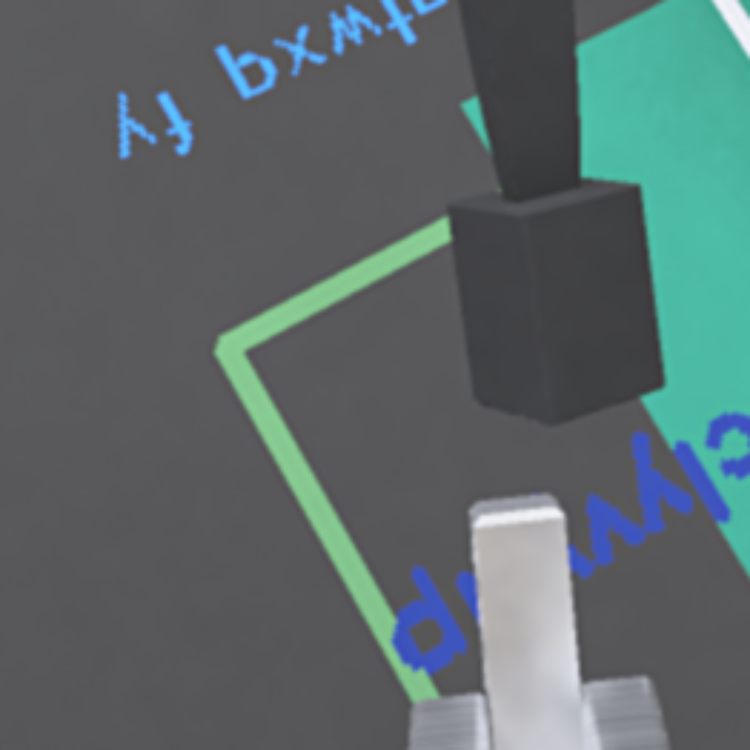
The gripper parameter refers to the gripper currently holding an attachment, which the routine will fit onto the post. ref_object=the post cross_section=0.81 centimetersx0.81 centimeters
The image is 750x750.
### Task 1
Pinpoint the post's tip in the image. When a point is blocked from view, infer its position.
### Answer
(515, 504)
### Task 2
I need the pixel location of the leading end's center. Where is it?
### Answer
(569, 395)
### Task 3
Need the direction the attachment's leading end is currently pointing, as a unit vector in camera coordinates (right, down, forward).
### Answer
[0.12, 0.98, 0.16]
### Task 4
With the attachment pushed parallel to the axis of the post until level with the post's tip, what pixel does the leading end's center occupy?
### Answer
(577, 480)
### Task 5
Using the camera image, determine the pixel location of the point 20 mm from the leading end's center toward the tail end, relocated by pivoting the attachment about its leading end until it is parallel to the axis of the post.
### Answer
(551, 187)
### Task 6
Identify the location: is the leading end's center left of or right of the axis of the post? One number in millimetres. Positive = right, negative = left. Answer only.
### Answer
+5.9
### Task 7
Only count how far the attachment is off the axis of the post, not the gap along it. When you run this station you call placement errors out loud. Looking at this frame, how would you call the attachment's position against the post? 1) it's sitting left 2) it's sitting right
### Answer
2
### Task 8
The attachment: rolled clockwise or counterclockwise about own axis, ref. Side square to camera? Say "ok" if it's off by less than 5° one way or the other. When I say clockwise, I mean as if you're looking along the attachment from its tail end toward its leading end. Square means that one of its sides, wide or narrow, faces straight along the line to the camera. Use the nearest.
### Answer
counterclockwise
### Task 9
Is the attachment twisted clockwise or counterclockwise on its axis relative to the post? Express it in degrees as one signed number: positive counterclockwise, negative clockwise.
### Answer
+28
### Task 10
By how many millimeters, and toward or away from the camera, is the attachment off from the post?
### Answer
8.7 mm away from the camera.
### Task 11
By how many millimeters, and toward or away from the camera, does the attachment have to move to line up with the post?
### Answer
8.7 mm toward the camera.
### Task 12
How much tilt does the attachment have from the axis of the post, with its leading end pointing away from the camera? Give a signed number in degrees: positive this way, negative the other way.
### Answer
+8
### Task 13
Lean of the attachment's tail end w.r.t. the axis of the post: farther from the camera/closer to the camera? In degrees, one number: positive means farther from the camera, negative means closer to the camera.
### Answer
-8
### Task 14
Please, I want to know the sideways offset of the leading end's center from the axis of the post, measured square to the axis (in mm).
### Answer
10.5
